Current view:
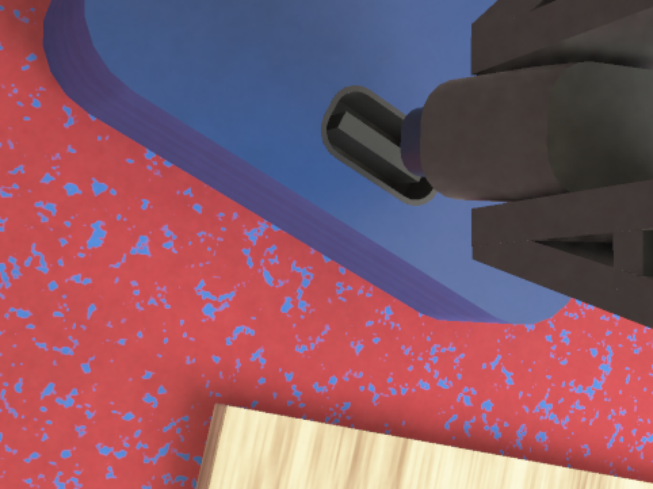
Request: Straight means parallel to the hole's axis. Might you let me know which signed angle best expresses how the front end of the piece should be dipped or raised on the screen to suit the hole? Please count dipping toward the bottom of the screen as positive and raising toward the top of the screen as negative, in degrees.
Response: +3°
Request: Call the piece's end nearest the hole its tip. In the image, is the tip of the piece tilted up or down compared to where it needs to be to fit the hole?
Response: up
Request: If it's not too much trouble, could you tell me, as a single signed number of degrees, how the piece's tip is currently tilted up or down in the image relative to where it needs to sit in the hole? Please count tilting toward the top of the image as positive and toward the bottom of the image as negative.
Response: +3°
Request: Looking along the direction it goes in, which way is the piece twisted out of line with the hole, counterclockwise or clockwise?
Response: It's twisted 28° counterclockwise out of line.
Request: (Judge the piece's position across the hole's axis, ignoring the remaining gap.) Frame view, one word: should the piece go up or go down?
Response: up
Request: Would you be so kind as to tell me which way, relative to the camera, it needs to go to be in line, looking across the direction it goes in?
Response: Toward the camera
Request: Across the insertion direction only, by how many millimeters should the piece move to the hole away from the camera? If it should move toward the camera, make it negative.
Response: -3 mm
